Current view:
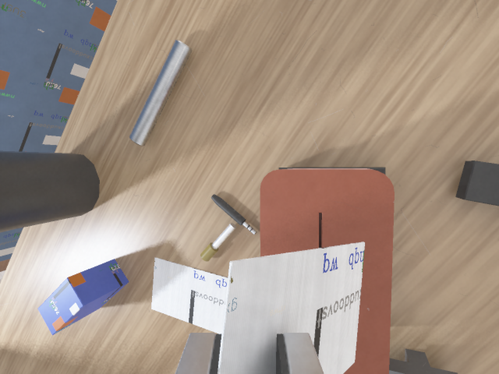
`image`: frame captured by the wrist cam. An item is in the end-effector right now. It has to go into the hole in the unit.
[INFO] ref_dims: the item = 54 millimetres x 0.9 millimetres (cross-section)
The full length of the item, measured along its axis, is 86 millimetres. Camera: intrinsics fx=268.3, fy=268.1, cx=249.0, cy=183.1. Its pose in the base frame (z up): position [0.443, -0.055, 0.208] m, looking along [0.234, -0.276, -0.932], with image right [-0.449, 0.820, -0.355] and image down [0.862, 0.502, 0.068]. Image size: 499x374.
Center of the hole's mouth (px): (319, 263)
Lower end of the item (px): (359, 301)
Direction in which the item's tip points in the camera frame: [0.67, 0.11, 0.74]
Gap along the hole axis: 15.3 mm
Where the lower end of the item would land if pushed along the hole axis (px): (358, 286)
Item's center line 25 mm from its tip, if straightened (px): (360, 333)
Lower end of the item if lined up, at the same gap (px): (316, 274)
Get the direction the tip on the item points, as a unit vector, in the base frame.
[-0.03, 0.40, -0.92]
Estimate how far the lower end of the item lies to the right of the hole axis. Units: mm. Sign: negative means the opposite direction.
+20.1
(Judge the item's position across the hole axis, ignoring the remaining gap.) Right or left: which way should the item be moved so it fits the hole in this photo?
left
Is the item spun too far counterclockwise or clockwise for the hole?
Clockwise
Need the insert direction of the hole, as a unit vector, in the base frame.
[0.00, 0.00, -1.00]
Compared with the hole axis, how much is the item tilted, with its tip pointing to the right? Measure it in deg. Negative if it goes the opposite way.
+22
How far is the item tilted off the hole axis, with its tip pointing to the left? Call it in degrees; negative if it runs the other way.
-22
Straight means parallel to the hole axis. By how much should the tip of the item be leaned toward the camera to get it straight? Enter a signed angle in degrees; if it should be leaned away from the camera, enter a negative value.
8°
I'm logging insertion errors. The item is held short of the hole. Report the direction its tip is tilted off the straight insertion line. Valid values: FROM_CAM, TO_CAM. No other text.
FROM_CAM
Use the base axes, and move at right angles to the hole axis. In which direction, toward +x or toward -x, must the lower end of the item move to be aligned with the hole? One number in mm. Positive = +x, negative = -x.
+0.8
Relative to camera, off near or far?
Far
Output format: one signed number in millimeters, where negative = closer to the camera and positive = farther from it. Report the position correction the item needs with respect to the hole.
-8.0
